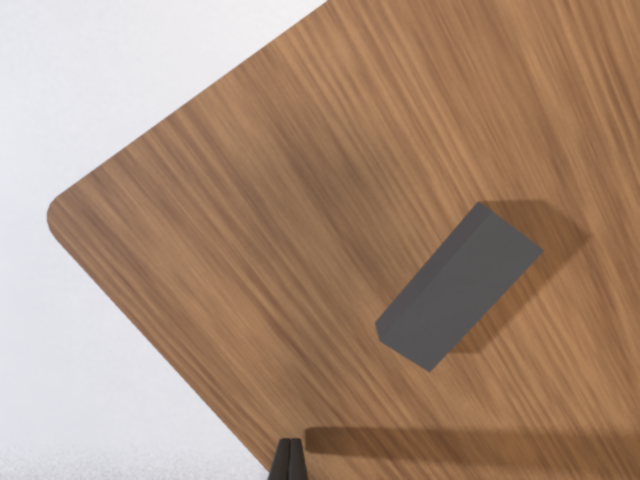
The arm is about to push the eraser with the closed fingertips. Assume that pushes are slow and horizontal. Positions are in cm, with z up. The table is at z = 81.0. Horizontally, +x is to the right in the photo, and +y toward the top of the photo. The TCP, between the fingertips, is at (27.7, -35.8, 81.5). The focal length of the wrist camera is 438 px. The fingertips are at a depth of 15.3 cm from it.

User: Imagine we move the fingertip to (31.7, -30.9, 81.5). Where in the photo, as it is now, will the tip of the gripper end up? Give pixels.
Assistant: (417, 323)

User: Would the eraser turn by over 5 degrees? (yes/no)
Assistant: no
